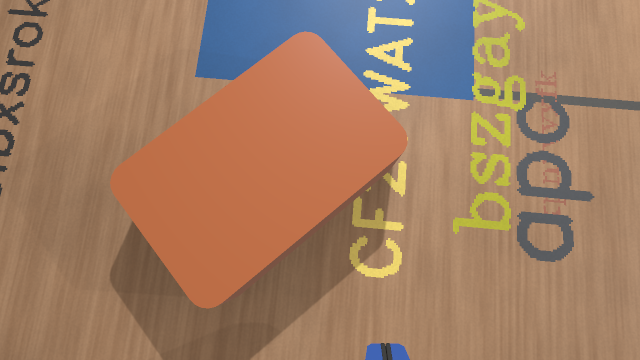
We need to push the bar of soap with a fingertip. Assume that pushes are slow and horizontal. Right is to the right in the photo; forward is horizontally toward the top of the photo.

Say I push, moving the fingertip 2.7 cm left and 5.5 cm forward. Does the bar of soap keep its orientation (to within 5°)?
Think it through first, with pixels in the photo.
The push goes from (384, 346) to (292, 162).
In the photo, it goes mostly up.
The center of mass is at (265, 168). Projected to the push's height, it's at (262, 163).
The push's line passes right of the center of mass.
Pushing up, right of the center of mass, turns it counterclockwise.
Answer: No.
